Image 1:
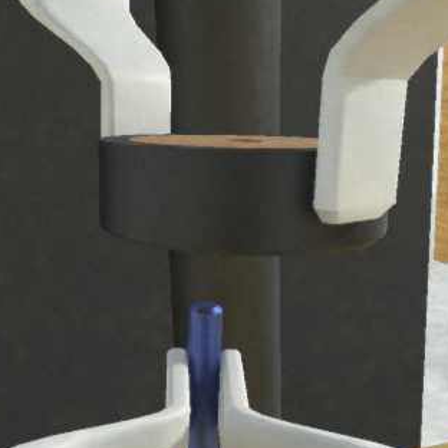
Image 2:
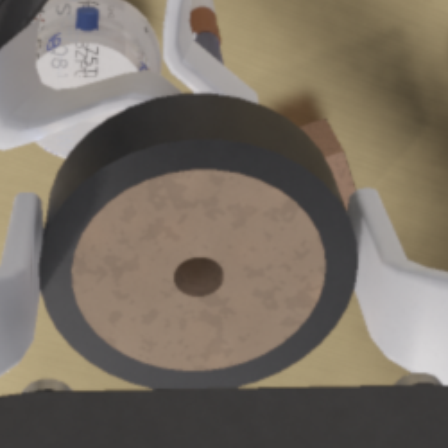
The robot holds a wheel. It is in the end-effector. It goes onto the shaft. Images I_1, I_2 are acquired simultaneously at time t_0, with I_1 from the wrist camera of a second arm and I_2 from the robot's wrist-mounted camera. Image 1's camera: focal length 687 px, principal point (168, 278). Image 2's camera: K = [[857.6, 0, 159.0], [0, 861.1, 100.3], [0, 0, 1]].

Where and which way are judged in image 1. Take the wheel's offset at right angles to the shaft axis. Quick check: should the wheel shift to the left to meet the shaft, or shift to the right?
It should shift to the left.
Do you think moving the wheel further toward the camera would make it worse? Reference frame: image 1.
Yes
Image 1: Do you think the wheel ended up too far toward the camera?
Yes
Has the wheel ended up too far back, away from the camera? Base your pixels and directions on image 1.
No
